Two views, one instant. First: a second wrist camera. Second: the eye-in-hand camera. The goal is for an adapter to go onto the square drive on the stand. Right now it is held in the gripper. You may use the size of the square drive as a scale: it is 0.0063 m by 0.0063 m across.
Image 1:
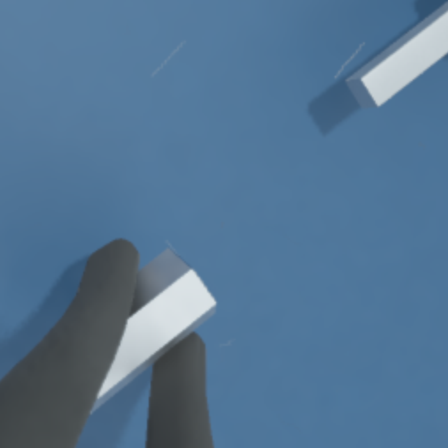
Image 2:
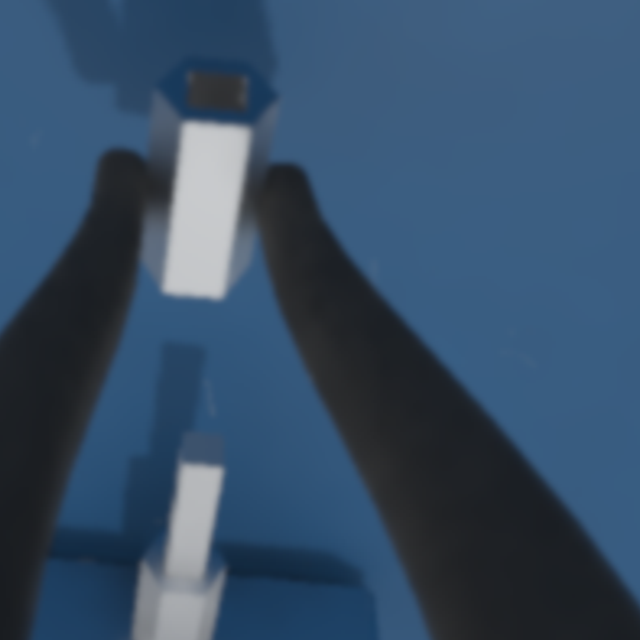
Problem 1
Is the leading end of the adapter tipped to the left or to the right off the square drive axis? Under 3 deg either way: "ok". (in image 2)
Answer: ok
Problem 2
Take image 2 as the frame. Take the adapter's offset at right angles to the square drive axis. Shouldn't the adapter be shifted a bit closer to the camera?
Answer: No
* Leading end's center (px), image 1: [193, 279]
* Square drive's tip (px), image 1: [361, 93]
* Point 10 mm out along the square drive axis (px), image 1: [320, 125]
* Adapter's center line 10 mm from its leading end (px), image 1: [147, 316]
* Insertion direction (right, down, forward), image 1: [0.78, -0.60, 0.18]
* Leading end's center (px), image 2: [193, 260]
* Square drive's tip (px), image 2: [203, 449]
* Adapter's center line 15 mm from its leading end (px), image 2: [205, 172]
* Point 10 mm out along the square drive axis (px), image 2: [210, 409]
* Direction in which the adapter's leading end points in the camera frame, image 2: [-0.05, 0.76, 0.64]
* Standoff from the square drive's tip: 46.7 mm
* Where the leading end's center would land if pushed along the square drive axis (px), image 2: [163, 478]
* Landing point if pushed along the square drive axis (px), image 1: [394, 120]
